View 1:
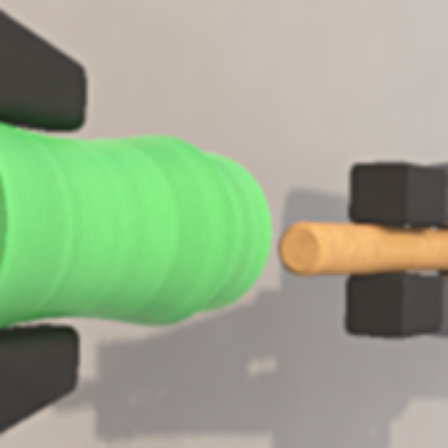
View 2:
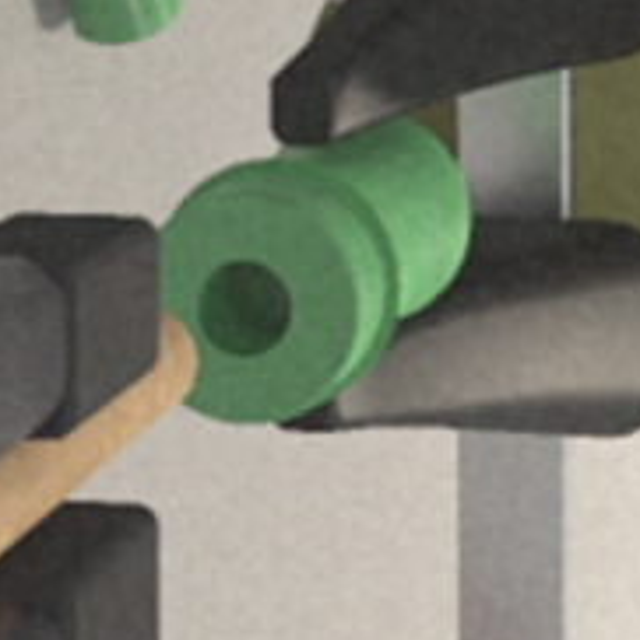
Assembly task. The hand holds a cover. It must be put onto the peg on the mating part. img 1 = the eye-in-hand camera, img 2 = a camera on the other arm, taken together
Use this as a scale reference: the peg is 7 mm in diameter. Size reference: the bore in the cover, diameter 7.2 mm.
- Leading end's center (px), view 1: [200, 232]
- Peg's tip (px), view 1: [300, 249]
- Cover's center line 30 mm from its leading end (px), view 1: [26, 227]
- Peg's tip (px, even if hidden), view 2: [146, 357]
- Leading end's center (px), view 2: [243, 308]
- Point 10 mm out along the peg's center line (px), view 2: [188, 325]
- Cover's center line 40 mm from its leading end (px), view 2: [353, 222]
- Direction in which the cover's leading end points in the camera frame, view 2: [-0.16, 0.00, -0.99]
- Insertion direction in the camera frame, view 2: [-0.16, 0.00, -0.99]
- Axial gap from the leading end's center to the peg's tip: 25.3 mm
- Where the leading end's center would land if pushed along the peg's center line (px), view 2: [146, 385]
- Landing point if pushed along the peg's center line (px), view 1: [300, 235]
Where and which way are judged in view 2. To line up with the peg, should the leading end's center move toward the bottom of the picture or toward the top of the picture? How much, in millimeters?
Up, 1.8 mm
